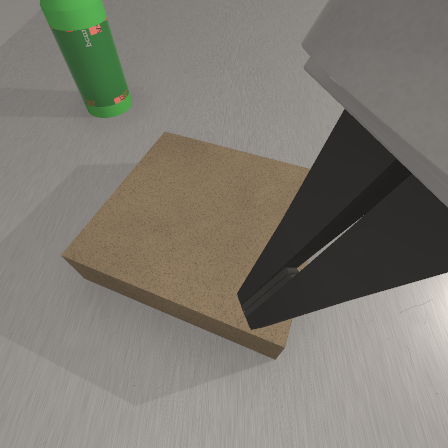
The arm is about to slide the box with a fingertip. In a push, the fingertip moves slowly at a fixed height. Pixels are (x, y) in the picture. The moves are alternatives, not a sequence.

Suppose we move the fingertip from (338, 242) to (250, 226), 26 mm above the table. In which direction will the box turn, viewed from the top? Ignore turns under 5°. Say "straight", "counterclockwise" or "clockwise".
straight

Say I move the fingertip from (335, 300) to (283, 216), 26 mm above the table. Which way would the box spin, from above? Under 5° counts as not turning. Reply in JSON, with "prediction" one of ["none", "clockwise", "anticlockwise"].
{"prediction": "anticlockwise"}

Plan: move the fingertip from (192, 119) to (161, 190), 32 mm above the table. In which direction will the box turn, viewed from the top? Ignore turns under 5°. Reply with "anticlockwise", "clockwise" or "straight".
anticlockwise

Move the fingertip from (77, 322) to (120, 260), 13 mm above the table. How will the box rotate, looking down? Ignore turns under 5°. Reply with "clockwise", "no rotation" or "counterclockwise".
clockwise

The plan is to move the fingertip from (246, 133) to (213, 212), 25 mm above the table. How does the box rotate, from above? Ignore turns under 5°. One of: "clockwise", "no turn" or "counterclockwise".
no turn

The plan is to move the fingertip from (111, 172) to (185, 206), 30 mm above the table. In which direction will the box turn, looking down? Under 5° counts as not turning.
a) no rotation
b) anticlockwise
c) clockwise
a
